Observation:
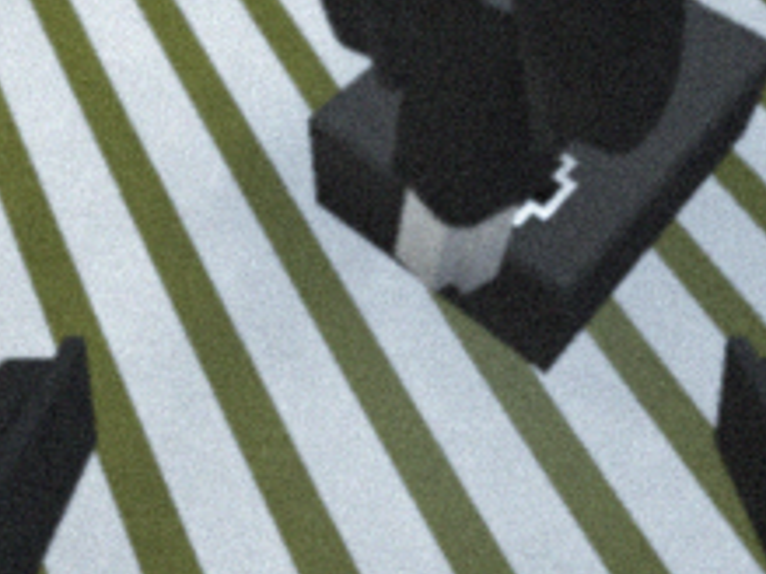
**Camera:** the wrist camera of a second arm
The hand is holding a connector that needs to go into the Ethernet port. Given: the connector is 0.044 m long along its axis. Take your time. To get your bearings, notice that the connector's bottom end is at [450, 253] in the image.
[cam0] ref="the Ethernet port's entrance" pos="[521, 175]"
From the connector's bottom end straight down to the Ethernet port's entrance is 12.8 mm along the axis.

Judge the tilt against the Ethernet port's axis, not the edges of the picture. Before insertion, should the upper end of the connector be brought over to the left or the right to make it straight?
left
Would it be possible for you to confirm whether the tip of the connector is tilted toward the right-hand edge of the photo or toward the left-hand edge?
It is tilted toward the left-hand edge.
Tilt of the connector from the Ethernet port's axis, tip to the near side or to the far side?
near side
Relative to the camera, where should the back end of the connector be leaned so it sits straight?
Toward the camera
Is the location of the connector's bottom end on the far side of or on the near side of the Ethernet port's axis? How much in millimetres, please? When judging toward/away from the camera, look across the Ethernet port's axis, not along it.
near side, 22.2 mm
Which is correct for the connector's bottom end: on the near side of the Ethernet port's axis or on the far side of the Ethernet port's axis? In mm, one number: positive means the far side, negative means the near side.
-22.2
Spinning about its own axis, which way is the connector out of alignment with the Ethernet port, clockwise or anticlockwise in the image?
It's out clockwise.
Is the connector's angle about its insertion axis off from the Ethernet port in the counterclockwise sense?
No.
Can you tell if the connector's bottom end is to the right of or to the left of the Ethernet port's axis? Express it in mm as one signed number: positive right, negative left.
-7.7
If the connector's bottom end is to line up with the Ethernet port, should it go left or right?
right
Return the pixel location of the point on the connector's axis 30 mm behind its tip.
[497, 70]
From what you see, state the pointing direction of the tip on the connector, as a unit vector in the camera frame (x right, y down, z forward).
[-0.12, 0.68, 0.72]
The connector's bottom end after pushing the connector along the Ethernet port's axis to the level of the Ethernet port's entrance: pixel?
[446, 305]
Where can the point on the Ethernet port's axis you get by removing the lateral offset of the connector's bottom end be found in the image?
[530, 119]
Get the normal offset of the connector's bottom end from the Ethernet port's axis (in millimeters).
23.5 mm
